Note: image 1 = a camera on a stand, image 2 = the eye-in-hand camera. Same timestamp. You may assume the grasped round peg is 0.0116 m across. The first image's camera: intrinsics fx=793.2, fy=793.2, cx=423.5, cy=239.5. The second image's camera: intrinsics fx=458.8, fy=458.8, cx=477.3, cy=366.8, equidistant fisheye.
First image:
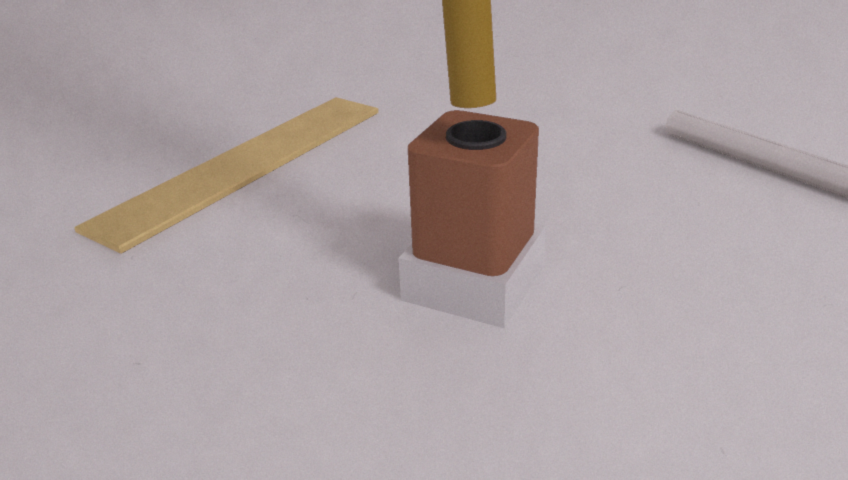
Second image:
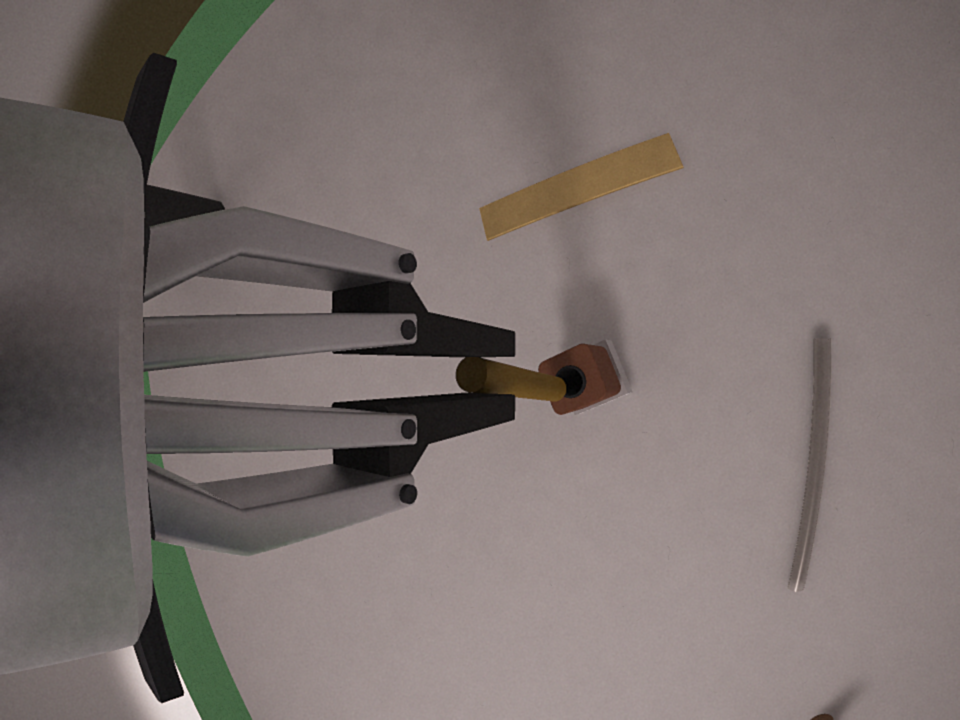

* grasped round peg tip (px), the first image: (473,100)
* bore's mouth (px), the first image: (476,131)
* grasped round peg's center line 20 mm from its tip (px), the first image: (467,20)
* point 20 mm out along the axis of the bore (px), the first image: (476,57)
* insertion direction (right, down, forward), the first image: [0.03, 0.85, 0.53]
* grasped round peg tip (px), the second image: (554,389)
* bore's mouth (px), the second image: (569,381)
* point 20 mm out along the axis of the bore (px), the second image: (555,383)
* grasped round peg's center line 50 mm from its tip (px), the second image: (507,380)
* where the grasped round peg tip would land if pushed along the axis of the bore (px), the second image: (562,388)
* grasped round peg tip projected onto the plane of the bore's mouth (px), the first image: (473,139)
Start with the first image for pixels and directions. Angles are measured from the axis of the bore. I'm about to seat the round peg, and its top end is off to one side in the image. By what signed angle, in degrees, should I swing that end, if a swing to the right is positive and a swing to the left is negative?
4°
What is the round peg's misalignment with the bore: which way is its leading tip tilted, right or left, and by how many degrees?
Right, 4 degrees
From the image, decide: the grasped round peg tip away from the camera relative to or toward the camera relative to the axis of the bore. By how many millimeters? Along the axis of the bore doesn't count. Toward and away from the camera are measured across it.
toward, 4.9 mm
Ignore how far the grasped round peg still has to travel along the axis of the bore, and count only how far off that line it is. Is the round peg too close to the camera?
Yes.
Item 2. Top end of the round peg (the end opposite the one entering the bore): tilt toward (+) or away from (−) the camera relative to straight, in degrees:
-5°
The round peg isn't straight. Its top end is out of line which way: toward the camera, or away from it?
away
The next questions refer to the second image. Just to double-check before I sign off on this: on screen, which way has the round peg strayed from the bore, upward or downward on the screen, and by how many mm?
Downward, 2.5 mm
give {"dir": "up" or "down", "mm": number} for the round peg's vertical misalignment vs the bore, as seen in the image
{"dir": "down", "mm": 2.5}
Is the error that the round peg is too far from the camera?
Yes
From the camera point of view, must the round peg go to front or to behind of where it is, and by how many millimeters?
To front, 4.2 mm
